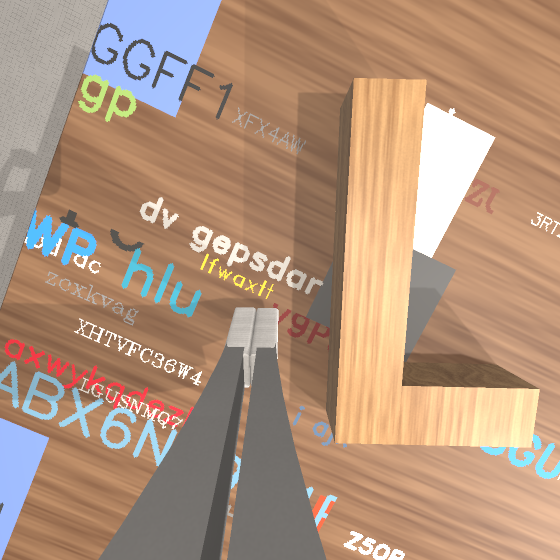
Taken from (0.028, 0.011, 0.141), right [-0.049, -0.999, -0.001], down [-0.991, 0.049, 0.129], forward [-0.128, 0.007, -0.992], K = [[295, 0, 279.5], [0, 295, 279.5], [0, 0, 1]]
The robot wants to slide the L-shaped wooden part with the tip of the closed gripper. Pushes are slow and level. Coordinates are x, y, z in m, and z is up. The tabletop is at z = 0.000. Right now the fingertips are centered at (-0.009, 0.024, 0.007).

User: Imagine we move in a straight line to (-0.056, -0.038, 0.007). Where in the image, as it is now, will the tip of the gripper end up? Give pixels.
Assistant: (389, 409)

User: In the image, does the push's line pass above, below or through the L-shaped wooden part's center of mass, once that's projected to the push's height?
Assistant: Below it

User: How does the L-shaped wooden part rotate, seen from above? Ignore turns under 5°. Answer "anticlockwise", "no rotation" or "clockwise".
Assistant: anticlockwise
